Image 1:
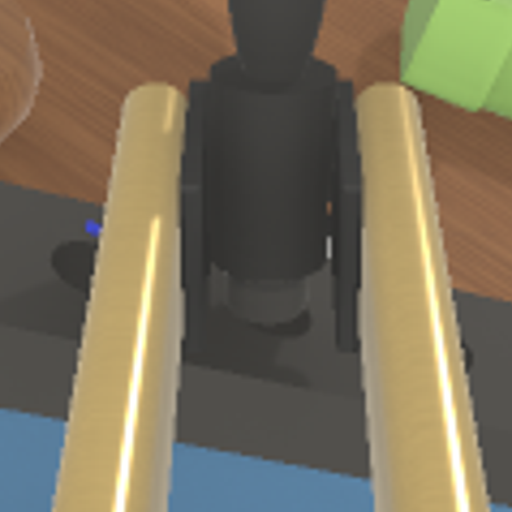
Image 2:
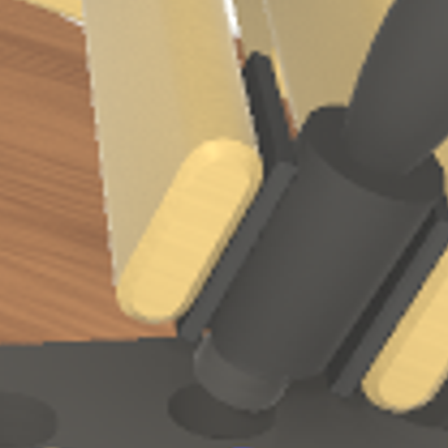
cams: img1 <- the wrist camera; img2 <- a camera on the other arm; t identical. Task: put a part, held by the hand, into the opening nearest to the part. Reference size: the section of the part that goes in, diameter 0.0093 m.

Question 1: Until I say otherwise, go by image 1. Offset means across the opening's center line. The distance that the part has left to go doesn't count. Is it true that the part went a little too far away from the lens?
No
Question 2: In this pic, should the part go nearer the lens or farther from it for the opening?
Farther
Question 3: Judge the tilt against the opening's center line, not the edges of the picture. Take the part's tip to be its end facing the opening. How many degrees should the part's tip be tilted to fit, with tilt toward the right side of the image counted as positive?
-20°
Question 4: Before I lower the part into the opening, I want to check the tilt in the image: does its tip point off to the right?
Yes
